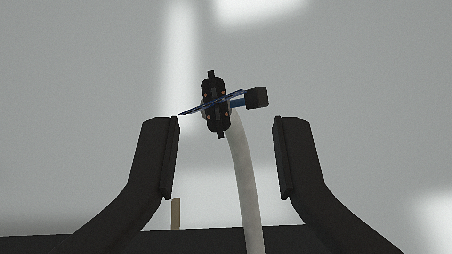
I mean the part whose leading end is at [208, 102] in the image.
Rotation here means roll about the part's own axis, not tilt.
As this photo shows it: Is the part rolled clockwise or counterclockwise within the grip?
counterclockwise
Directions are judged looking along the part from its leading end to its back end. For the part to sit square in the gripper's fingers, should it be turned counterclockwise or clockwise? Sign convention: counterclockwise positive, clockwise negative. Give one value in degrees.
-12
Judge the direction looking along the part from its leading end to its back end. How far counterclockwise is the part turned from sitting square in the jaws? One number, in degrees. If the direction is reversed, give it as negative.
+12
